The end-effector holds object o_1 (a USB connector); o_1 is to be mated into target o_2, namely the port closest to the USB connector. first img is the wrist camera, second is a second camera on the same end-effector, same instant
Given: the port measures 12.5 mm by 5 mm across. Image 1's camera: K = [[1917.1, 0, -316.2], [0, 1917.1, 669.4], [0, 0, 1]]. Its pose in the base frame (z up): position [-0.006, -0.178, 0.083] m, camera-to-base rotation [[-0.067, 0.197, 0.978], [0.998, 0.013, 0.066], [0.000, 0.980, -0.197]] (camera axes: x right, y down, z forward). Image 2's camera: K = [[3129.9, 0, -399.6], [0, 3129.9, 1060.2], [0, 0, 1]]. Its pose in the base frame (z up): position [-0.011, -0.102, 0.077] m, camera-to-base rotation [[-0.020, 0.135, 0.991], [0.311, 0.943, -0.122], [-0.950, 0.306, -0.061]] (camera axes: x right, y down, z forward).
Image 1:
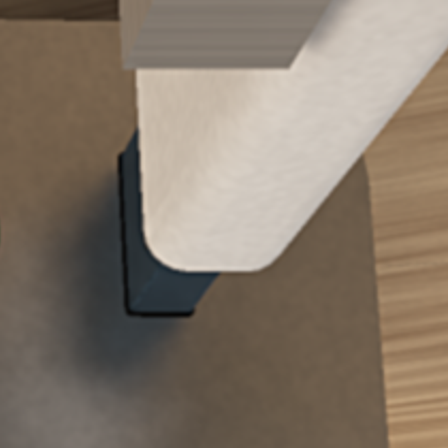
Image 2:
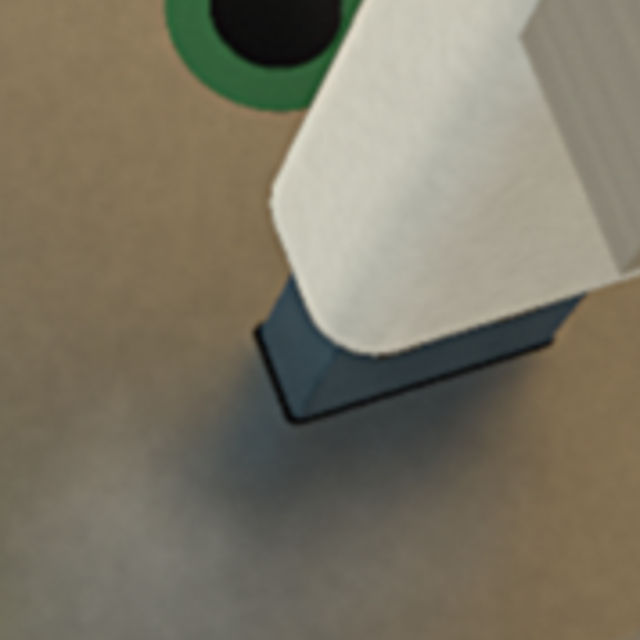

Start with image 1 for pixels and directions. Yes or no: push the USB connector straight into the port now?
Yes. It's lined up and straight, so slide it straight in.
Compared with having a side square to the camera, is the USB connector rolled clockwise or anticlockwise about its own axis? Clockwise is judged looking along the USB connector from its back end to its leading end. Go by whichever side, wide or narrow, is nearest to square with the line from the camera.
anticlockwise
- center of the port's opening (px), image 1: (155, 233)
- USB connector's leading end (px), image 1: (156, 232)
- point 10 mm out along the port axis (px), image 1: (197, 169)
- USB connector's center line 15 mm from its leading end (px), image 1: (221, 131)
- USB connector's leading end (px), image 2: (406, 333)
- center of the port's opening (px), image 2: (403, 335)
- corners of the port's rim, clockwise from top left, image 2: (248, 325), (517, 241), (558, 345), (288, 429)
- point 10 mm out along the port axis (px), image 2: (469, 236)
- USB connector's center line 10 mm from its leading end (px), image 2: (472, 233)
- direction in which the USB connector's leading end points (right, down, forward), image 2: [-0.01, 0.17, 0.99]
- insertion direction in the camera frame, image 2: [-0.01, 0.17, 0.99]
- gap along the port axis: 0.2 mm
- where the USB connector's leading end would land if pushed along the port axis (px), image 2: (405, 335)
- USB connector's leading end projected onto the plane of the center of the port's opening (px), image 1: (155, 233)
